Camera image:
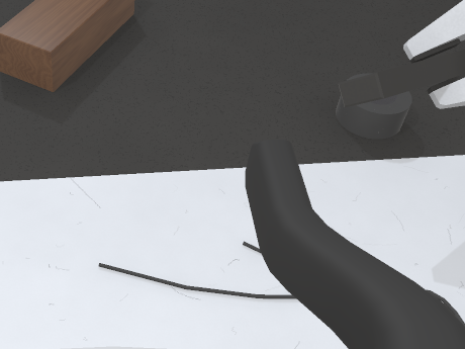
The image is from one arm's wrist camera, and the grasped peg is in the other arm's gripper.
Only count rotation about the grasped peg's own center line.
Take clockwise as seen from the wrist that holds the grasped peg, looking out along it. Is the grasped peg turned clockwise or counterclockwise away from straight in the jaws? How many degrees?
Counterclockwise, 15 deg

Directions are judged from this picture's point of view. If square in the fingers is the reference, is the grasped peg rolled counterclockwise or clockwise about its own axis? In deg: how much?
Clockwise, 15 deg
